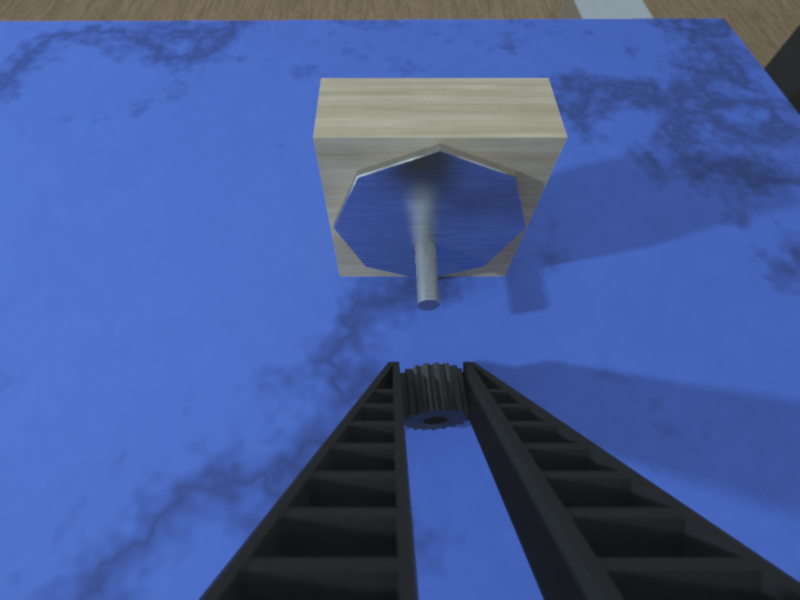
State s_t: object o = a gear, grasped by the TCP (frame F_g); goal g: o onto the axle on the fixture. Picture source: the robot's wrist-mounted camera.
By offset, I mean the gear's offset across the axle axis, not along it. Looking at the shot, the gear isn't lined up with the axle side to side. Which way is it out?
Left

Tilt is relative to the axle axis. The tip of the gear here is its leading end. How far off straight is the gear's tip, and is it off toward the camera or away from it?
3°, away from the camera

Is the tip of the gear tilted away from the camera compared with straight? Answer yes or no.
yes

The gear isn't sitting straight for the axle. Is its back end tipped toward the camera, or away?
Toward

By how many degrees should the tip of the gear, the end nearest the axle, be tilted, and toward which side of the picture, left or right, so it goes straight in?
4° to the right

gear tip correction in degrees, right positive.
4

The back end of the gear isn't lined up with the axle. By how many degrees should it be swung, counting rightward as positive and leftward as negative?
-4°

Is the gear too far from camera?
Yes

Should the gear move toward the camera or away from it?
toward

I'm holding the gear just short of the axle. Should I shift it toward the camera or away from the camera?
I should shift it toward the camera.
